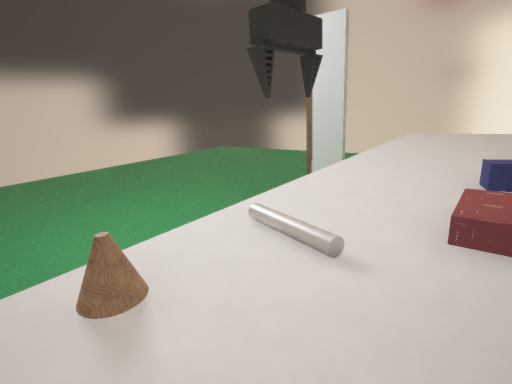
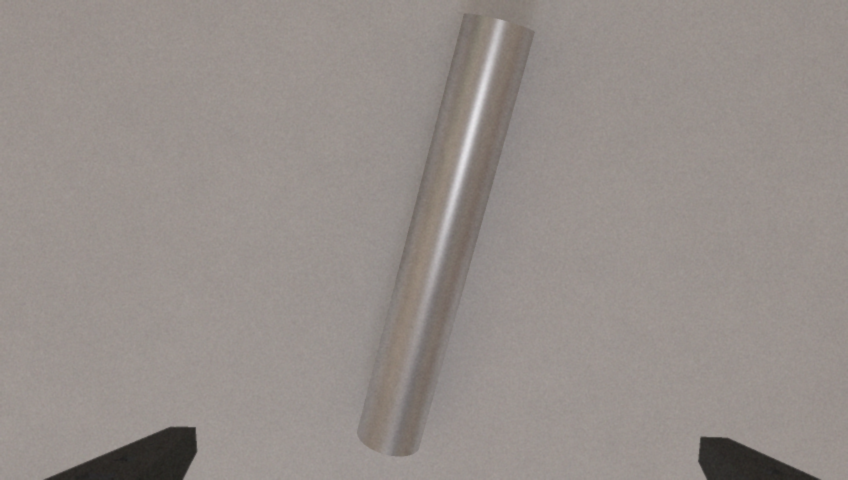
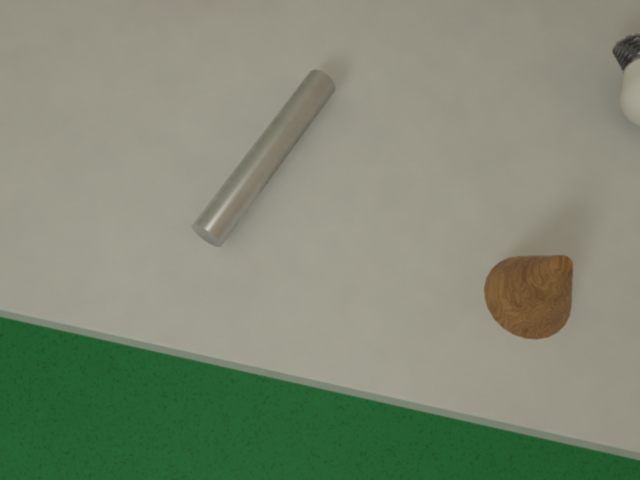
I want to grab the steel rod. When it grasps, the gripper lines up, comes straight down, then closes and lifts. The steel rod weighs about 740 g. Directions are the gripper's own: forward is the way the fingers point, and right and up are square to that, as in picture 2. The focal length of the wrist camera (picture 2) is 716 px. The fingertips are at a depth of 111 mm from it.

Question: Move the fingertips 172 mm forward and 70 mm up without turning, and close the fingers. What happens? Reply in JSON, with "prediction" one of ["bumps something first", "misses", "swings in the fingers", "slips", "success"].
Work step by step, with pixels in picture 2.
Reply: Open fingertips: (344, 42) and (555, 43)
Their height above the table: 12 mm
Way in: clear.
The fingers overlap it by 15 mm from their tips.
Width at the pads: 27 mm
Once gripped, the pads press on it about 10° from head-on.
Weight: about 740 g
Center of mass: (440, 244), 78 mm horizontally from the middle of where it's gripped
That's more twist than the pads can resist.
Answer: {"prediction": "swings in the fingers"}

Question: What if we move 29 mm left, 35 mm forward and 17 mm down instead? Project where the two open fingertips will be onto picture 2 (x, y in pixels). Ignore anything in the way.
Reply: (120, 431) and (491, 438)

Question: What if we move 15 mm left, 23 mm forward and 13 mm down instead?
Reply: (164, 439) and (570, 447)

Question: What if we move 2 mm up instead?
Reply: (195, 426) and (700, 436)

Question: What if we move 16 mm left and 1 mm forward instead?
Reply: (97, 435) and (592, 444)

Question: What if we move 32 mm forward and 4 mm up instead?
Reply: (250, 345) and (644, 351)

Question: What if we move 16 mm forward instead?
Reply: (227, 395) and (667, 403)
